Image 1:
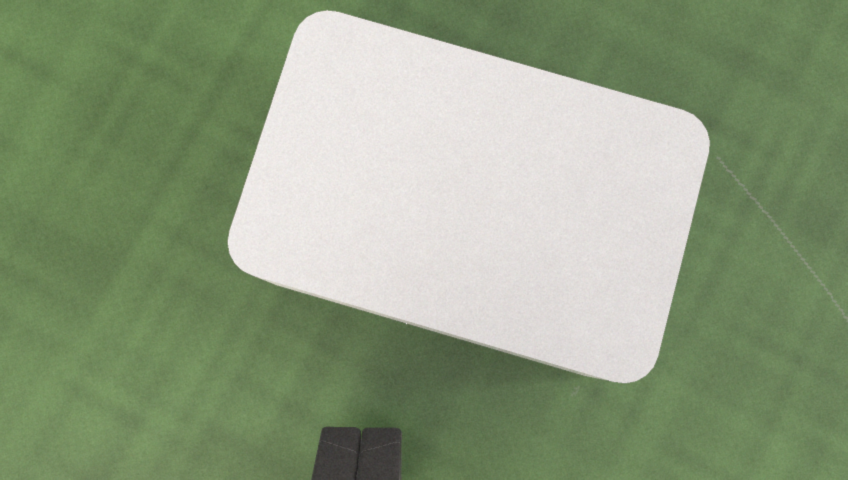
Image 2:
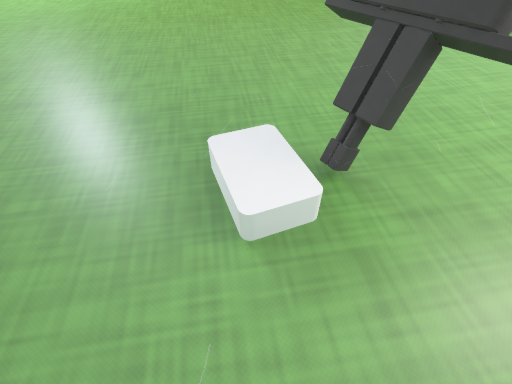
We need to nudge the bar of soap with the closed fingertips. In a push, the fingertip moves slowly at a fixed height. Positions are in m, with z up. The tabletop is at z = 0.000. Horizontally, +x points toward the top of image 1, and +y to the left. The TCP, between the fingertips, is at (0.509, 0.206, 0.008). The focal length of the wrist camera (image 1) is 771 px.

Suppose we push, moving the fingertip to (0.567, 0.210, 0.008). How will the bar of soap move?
It slides, and turns clockwise by about 35° (seen from above).

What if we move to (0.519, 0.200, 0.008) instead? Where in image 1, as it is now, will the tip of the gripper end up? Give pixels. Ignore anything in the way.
(391, 410)
